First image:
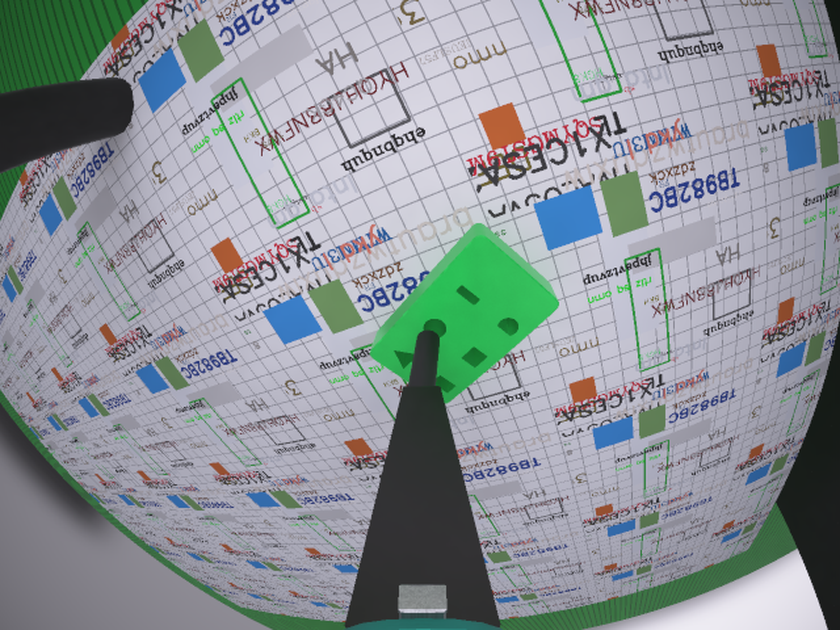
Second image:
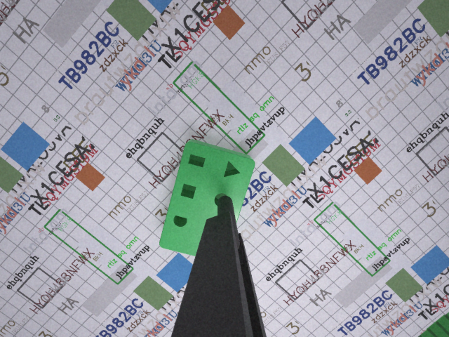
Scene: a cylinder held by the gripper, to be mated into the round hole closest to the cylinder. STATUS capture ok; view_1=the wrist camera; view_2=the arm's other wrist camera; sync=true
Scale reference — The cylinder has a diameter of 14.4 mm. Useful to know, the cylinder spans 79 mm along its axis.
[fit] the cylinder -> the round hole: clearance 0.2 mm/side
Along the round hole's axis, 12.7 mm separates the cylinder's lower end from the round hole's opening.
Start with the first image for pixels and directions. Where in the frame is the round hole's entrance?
[434, 328]
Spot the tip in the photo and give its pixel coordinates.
[428, 339]
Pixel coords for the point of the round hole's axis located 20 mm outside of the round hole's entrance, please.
[432, 346]
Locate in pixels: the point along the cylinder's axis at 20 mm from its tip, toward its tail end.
[425, 359]
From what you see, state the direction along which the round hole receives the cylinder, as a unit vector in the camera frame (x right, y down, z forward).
[0.09, -0.50, 0.86]
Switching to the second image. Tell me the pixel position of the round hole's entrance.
[221, 200]
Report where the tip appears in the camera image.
[225, 202]
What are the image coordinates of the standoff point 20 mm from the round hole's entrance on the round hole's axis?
[222, 207]
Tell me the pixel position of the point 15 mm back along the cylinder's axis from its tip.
[225, 208]
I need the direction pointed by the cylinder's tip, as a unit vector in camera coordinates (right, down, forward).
[-0.03, -0.19, 0.98]
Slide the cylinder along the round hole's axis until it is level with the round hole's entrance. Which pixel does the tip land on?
[224, 198]
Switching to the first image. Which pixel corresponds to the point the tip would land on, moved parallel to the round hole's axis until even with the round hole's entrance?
[429, 329]
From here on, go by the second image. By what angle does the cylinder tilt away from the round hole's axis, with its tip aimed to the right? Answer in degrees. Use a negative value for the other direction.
0
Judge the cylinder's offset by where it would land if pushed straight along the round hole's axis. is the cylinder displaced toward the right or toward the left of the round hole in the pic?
toward the right
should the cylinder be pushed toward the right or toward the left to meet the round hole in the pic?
toward the left
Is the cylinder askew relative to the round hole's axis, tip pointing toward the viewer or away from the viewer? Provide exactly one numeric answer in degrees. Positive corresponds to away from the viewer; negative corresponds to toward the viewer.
0
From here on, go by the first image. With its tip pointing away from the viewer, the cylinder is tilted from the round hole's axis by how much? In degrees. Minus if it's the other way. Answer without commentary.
0
